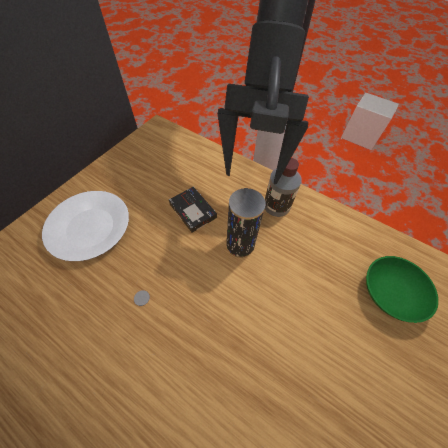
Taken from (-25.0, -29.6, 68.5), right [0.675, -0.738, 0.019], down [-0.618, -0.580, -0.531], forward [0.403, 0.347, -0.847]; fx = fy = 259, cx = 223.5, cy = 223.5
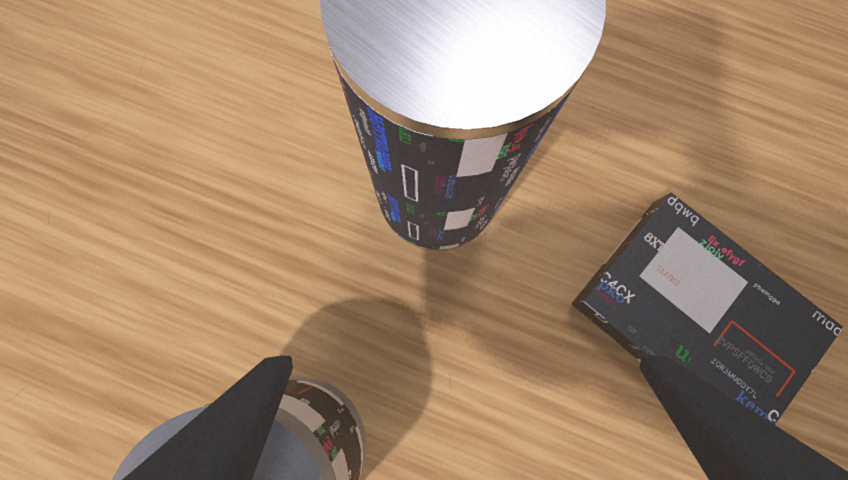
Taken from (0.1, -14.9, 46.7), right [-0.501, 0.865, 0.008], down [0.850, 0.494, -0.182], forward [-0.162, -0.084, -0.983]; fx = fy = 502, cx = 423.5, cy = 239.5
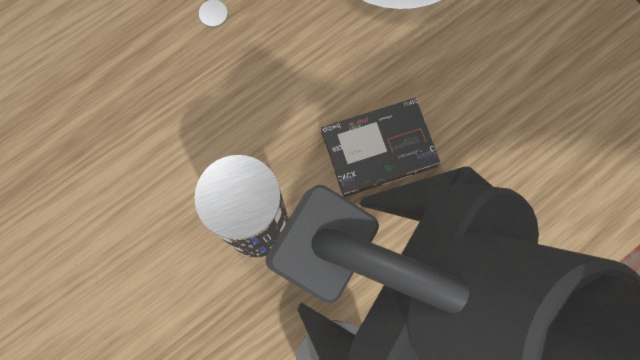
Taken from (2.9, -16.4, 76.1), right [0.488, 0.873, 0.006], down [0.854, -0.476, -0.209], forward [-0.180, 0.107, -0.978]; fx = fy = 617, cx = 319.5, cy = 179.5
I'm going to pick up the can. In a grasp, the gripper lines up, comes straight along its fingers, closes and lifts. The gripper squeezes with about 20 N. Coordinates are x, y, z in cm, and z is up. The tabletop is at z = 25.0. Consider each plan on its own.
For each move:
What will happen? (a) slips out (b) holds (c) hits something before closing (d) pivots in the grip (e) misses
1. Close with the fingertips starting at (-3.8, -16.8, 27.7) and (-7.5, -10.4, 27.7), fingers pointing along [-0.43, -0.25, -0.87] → c
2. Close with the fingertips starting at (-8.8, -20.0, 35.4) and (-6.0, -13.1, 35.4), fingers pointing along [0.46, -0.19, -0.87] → a
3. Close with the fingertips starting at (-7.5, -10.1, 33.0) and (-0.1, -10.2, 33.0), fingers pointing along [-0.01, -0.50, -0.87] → e
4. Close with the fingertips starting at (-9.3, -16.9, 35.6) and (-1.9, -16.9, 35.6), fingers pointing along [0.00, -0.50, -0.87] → b
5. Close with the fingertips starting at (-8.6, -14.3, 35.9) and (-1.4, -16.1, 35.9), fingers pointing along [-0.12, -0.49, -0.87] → a
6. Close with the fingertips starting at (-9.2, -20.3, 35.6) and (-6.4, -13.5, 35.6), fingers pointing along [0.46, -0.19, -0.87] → a
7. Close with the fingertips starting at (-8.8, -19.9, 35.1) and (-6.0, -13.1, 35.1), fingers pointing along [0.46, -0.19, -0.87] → a
